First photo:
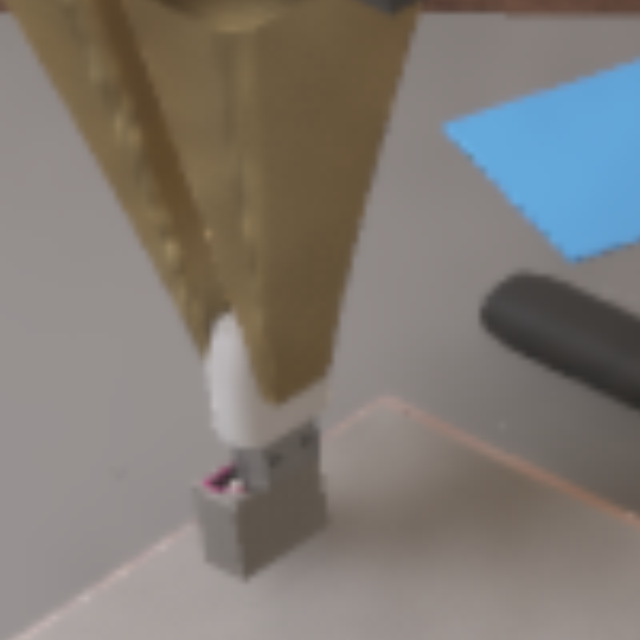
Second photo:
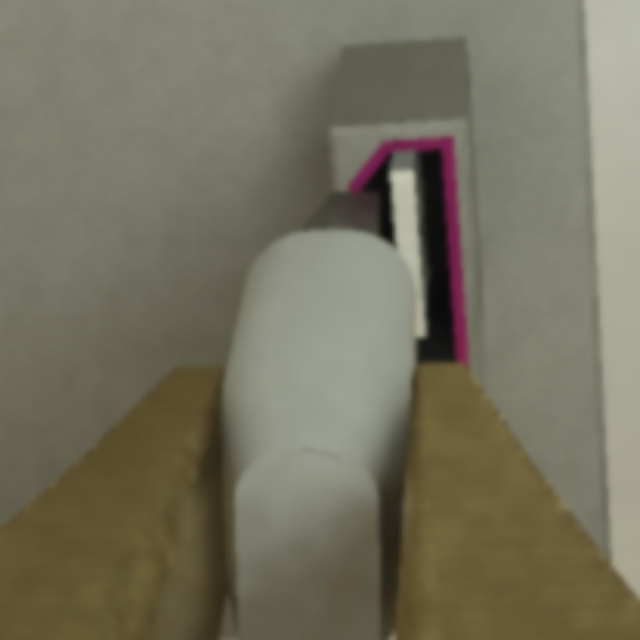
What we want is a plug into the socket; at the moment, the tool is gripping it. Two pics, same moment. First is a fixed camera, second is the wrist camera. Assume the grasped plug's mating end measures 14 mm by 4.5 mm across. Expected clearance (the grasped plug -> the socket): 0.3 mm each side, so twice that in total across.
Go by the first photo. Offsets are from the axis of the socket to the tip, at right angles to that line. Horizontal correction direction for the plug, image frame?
left
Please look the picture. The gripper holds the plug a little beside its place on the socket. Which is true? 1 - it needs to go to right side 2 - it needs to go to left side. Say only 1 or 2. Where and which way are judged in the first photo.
2
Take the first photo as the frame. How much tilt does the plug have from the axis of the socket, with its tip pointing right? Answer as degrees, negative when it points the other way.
0
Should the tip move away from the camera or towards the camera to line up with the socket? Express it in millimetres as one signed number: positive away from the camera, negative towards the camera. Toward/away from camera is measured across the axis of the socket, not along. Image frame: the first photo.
2.0
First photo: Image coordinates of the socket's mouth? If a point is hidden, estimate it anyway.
(255, 466)
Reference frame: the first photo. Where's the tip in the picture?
(283, 468)
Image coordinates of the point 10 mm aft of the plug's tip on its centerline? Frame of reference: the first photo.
(274, 411)
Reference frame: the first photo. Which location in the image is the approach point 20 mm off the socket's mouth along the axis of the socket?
(236, 349)
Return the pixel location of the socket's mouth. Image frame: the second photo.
(408, 261)
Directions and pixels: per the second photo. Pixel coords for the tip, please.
(343, 295)
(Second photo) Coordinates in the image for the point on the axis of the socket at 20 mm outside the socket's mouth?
(397, 453)
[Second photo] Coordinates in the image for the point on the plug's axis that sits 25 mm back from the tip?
(310, 552)
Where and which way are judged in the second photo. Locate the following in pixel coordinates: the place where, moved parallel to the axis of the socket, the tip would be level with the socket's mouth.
(343, 293)
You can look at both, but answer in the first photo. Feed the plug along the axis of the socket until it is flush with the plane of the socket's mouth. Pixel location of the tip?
(284, 470)
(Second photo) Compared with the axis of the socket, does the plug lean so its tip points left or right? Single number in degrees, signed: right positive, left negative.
0
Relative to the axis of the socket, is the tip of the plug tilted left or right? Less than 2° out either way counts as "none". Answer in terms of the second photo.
none
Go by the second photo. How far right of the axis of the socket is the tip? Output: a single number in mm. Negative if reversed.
-3.8
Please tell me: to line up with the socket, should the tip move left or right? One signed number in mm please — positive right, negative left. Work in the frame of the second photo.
3.8
